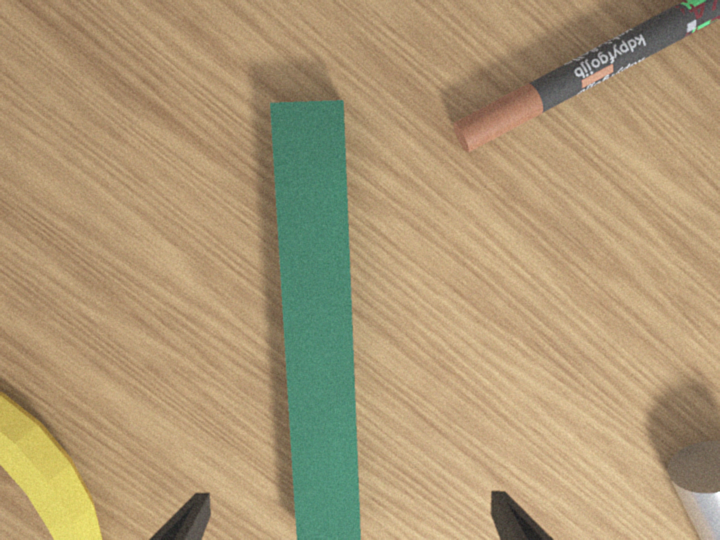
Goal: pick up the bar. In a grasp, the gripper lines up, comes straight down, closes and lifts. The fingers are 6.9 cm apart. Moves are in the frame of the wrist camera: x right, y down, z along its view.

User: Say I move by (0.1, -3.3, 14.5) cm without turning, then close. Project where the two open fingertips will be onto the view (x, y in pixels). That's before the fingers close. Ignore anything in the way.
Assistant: (291, 316) and (423, 316)

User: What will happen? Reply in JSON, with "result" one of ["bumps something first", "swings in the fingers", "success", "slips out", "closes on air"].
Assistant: {"result": "bumps something first"}
